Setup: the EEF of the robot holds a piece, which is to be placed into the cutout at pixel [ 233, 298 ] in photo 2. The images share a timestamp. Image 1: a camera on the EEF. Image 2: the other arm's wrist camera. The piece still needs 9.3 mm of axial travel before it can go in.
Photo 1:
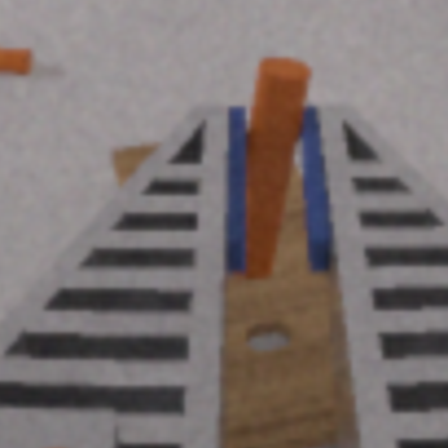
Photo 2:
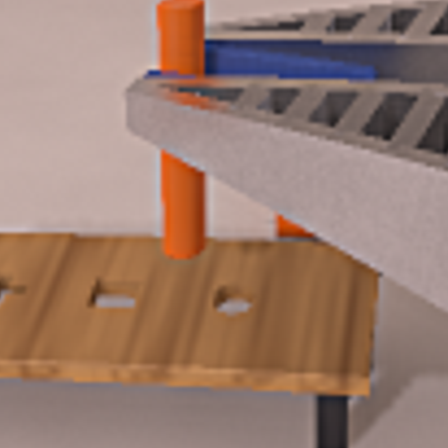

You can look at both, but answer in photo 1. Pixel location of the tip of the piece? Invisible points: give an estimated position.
(249, 267)
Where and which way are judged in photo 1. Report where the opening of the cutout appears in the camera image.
(268, 335)
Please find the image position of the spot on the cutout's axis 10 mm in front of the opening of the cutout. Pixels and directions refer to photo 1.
(269, 291)
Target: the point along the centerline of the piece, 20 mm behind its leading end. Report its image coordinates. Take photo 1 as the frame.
(267, 165)
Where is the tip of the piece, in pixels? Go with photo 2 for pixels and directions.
(185, 249)
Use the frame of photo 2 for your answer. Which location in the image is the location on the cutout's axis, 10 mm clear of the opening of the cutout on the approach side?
(231, 241)
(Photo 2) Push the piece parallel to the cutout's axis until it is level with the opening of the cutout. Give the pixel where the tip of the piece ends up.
(188, 302)
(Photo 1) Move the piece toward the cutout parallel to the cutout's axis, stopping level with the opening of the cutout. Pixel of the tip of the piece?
(249, 308)
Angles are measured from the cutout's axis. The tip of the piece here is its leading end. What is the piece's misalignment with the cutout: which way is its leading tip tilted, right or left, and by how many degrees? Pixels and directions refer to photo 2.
Left, 2 degrees
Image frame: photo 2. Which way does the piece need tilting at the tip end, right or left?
Right
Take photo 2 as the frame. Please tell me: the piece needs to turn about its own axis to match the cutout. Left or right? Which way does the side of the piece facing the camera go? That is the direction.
Right
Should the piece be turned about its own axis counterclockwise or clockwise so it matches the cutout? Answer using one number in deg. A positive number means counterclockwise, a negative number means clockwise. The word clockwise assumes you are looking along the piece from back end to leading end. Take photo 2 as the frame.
14
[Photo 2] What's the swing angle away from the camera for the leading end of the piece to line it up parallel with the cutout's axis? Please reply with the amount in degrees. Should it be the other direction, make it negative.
8
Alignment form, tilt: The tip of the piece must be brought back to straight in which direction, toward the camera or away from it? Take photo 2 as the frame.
The tip must be brought back 8° away from the camera.
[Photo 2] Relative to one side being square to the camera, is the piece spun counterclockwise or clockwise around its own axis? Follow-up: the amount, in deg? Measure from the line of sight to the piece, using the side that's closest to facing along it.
Can't tell exactly from this view: somewhere between 34 degrees clockwise and 2 degrees counterclockwise. A closer look or another angle would help.
